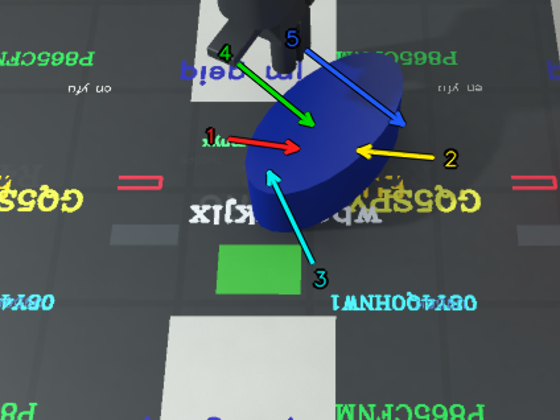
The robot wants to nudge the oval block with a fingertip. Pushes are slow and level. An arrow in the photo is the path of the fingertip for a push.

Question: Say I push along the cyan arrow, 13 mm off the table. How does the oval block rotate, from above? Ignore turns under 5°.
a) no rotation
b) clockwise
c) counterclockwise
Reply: b
